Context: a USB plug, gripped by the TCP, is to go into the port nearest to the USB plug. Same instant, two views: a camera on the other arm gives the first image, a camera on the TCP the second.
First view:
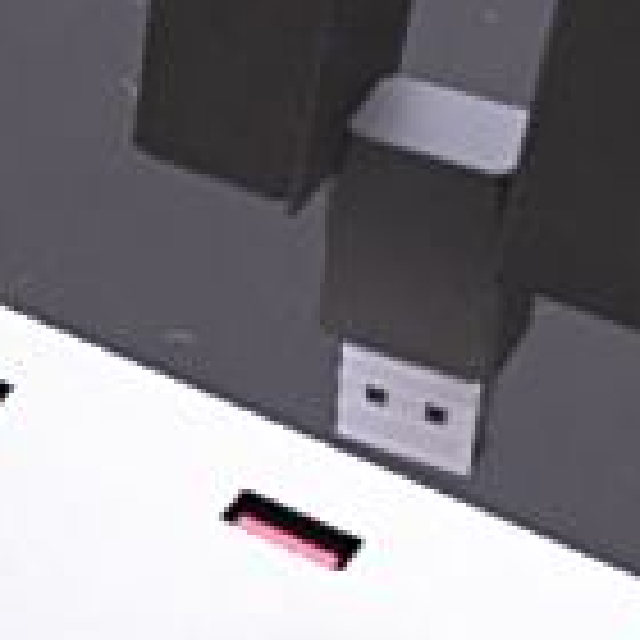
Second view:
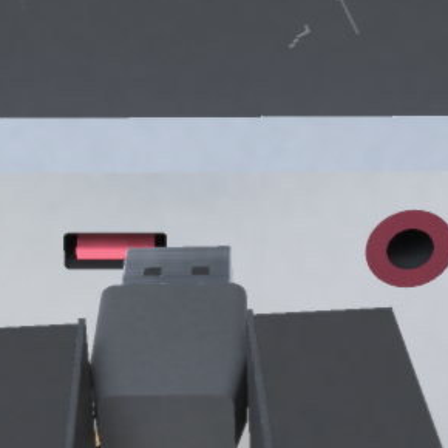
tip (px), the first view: (411, 440)
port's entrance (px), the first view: (292, 529)
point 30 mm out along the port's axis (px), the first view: (329, 261)
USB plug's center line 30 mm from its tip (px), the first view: (444, 141)
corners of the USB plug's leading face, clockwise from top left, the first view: (357, 403), (488, 446), (467, 479), (334, 434)
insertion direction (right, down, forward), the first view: [0.01, 0.61, 0.79]
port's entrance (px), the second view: (115, 251)
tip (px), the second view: (179, 262)
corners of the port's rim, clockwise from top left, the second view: (62, 232), (166, 232), (166, 268), (64, 269)
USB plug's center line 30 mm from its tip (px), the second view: (167, 419)
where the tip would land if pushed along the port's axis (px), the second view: (177, 217)
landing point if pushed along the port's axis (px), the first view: (394, 531)
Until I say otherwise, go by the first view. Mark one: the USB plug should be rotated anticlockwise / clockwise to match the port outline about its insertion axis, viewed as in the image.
clockwise
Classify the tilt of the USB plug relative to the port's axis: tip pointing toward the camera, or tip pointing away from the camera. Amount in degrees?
toward, 1.1°
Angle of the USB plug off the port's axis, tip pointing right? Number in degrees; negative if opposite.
3.0
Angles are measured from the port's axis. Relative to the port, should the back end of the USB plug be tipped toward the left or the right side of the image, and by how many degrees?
Toward the right side, 3.0 degrees
